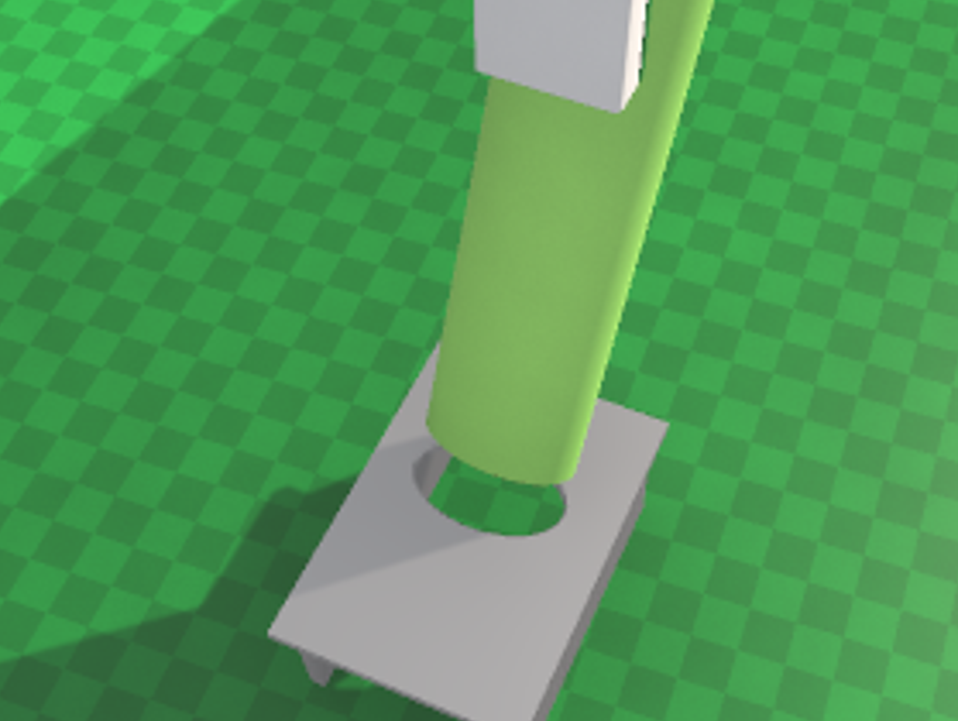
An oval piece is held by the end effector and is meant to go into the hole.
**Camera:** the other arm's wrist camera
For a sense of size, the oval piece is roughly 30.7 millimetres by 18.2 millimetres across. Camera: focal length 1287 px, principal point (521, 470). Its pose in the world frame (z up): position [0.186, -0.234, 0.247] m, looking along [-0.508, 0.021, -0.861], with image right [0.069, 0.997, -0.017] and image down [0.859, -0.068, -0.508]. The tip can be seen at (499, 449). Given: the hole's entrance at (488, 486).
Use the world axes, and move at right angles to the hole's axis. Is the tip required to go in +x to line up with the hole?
yes

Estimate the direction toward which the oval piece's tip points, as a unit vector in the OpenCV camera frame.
[-0.19, 0.74, 0.64]

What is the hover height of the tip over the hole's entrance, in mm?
5.9 mm

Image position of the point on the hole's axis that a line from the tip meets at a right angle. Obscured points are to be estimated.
(487, 471)

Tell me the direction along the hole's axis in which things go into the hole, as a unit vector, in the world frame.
[0.00, 0.00, -1.00]

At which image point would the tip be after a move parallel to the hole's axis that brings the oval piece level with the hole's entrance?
(500, 464)

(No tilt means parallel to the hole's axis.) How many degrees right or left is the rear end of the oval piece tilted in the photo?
13° right.

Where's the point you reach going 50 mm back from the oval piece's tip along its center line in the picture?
(553, 223)

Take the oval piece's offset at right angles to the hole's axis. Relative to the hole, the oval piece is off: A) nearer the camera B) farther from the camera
B

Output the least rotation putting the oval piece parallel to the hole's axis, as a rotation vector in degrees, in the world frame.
[13, 17, 0]

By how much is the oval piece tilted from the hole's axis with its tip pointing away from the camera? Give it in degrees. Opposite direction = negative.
-18

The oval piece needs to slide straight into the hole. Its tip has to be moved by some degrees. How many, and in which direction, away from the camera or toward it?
18 degrees, away from the camera.

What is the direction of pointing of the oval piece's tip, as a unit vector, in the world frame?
[0.30, -0.23, -0.93]

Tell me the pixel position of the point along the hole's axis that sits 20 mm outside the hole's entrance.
(484, 431)

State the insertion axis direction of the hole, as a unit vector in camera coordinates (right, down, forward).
[0.02, 0.51, 0.86]

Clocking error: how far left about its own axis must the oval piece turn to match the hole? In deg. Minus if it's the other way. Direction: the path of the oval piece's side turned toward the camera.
0
